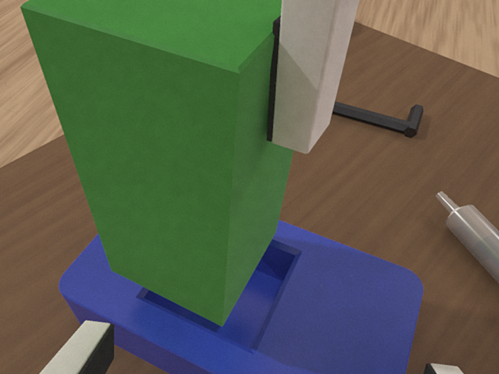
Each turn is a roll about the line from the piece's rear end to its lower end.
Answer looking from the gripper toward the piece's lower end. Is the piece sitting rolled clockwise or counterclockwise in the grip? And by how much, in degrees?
counterclockwise, 3.6 deg
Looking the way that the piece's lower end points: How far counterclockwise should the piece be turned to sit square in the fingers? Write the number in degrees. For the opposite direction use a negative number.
-3.6
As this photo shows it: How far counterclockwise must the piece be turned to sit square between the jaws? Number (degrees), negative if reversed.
-3.6
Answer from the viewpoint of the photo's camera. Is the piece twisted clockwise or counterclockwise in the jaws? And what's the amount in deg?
counterclockwise, 3.6 deg
